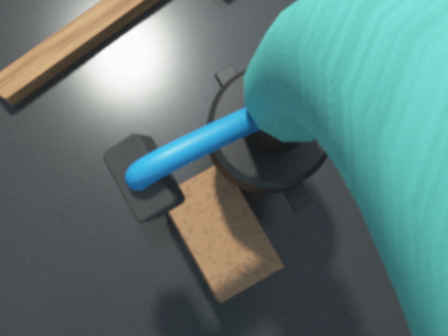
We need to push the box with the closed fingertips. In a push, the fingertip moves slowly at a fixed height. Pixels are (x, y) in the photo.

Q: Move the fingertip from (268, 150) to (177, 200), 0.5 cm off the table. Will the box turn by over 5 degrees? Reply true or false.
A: true

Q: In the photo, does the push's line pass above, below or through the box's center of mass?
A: Above it

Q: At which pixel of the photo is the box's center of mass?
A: (219, 232)

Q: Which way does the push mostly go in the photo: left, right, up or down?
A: left
